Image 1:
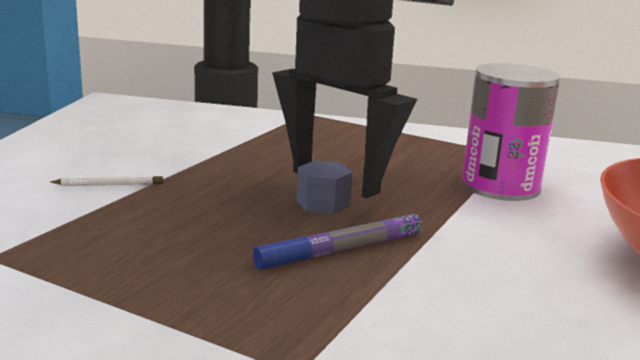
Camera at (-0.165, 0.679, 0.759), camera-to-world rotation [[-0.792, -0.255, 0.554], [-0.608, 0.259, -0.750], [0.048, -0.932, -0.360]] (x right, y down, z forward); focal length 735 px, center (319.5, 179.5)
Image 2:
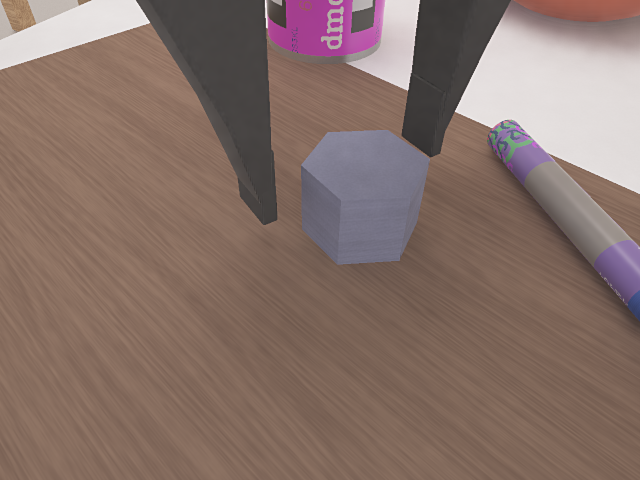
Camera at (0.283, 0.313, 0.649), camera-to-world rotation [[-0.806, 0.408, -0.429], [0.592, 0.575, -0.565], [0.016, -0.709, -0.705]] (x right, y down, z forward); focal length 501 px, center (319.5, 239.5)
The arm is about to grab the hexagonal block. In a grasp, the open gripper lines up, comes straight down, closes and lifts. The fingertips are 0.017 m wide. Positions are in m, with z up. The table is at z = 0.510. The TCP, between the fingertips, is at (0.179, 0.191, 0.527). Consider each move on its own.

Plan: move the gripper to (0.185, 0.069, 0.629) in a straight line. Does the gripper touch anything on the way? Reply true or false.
false

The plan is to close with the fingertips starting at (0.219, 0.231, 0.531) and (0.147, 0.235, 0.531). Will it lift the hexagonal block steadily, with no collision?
No.

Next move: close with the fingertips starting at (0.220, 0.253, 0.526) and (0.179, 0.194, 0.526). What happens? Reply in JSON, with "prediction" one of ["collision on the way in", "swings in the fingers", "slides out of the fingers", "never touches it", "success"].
{"prediction": "collision on the way in"}

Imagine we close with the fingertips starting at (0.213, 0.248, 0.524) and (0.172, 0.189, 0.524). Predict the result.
A finger hits the hexagonal block on the way in.

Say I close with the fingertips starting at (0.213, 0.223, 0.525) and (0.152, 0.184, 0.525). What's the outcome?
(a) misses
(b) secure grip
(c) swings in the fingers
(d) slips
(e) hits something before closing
b

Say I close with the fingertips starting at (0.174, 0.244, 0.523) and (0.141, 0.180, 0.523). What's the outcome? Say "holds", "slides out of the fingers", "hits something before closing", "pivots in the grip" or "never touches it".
slides out of the fingers

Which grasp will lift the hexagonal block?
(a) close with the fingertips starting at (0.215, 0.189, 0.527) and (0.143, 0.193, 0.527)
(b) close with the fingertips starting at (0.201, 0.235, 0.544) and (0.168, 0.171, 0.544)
(a)

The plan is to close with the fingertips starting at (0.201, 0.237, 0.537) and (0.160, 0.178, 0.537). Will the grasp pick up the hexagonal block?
Yes.

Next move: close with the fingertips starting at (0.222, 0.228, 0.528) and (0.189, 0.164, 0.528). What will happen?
A finger catches its edge, and pushes it aside.

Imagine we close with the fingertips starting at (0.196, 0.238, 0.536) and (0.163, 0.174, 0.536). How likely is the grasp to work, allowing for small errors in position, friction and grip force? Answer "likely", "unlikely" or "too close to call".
likely

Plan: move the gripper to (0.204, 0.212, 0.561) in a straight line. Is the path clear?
Yes

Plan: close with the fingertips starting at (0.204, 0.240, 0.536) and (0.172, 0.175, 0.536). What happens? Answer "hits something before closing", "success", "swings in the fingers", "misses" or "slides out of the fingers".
success

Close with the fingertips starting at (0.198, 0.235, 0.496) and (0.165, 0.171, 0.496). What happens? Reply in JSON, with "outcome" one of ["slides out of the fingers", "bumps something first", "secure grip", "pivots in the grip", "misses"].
{"outcome": "bumps something first"}

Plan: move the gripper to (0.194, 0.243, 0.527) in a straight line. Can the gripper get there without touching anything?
Yes.
